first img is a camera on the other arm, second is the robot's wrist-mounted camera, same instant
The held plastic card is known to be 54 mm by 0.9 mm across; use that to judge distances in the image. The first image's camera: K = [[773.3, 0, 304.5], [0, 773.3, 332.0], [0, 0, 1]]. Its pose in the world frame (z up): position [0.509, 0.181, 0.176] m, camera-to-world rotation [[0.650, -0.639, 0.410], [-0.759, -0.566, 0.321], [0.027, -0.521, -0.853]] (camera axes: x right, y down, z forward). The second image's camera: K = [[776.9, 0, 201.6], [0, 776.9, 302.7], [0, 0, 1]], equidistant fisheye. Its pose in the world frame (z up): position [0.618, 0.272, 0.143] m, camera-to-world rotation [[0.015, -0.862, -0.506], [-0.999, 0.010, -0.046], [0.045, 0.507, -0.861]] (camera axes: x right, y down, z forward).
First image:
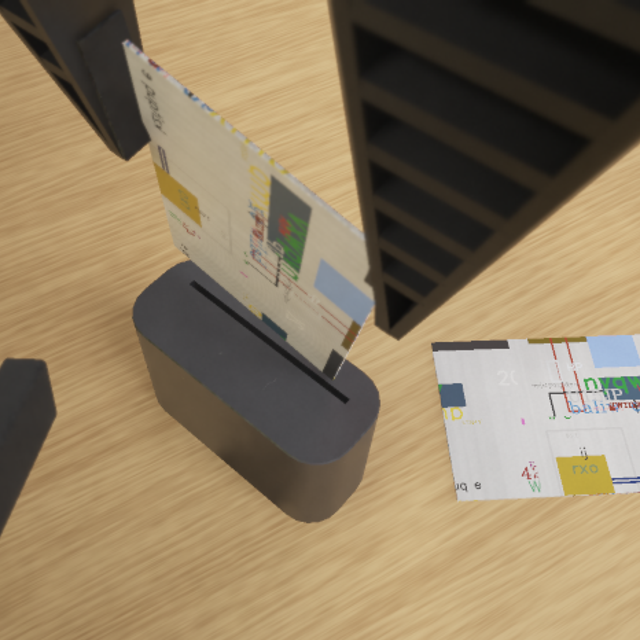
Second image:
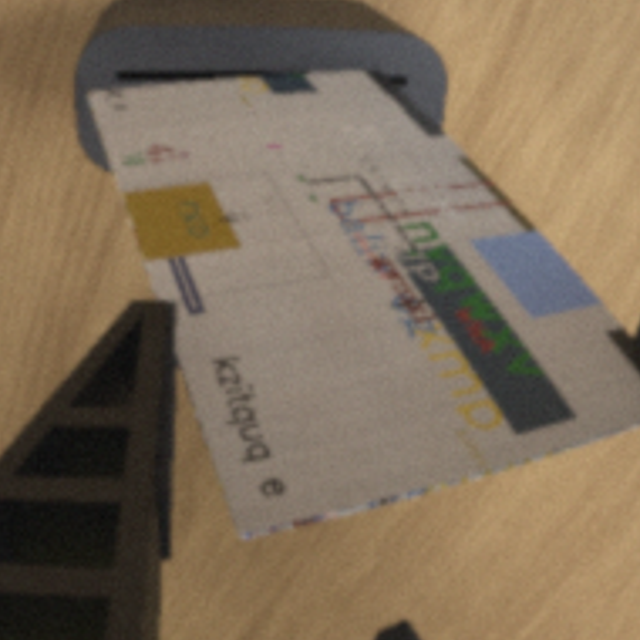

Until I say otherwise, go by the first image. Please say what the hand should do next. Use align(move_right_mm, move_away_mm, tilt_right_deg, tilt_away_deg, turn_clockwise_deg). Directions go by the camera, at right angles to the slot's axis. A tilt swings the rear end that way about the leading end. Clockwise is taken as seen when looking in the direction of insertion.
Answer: align(3.0, -4.4, -2, 17, 1)
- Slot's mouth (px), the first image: (266, 339)
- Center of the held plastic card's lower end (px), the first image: (253, 311)
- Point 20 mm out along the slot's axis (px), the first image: (264, 296)
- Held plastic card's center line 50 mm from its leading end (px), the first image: (255, 238)
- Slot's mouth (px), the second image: (265, 76)
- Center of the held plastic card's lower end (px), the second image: (241, 79)
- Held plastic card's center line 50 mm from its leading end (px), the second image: (360, 247)
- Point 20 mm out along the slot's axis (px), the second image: (280, 105)
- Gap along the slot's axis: 7.1 mm
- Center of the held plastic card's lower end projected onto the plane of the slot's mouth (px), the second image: (237, 70)
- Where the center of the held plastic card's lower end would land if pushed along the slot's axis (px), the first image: (254, 325)
